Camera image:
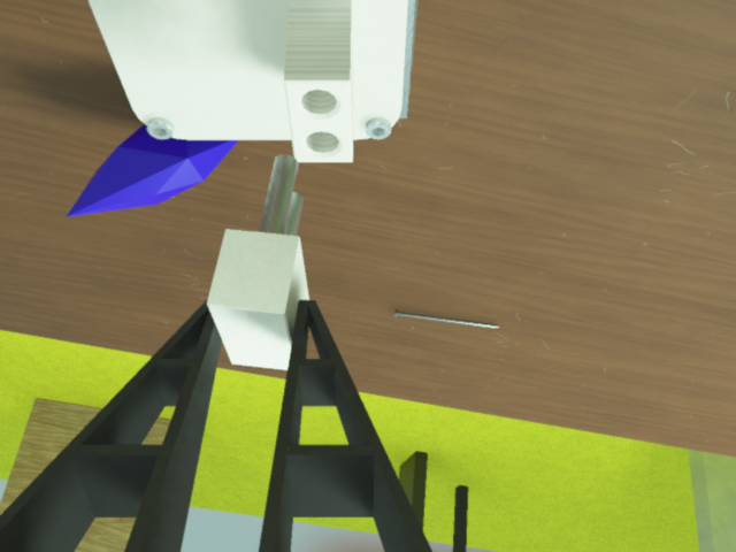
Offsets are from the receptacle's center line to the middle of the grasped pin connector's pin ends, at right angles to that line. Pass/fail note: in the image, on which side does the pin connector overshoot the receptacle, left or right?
Left

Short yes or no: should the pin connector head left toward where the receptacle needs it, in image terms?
No

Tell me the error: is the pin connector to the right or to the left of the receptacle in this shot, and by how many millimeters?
To the left, 5.6 millimeters

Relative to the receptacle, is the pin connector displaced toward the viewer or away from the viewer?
Away from the viewer

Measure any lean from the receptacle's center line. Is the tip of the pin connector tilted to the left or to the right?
The tip is tilted to the right.

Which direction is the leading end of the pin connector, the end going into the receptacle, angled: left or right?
right
